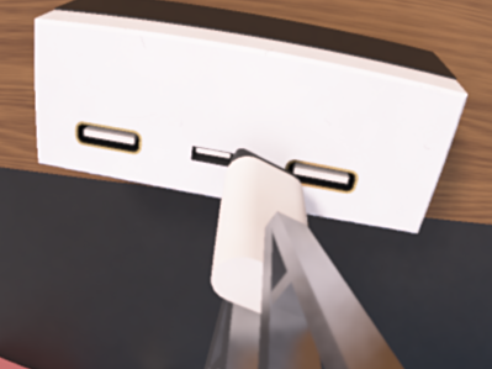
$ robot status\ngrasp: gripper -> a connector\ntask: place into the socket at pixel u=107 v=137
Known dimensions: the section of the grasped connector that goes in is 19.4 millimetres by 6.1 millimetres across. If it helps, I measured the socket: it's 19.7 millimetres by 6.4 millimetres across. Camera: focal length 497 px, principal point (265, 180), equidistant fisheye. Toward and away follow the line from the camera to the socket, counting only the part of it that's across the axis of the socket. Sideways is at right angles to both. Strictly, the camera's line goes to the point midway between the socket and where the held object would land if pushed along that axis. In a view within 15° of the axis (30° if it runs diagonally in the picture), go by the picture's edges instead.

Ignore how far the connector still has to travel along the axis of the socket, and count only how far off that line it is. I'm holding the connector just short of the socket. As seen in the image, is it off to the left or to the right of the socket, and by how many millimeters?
To the right, 43.9 mm
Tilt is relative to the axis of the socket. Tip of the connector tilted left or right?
Left
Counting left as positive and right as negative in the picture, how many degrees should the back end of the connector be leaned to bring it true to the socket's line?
4°
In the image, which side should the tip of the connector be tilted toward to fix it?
Right
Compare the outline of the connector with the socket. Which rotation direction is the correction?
Counterclockwise
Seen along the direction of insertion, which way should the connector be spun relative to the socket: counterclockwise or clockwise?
It should be spun counterclockwise.
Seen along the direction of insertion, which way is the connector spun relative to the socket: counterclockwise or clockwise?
It's spun clockwise.
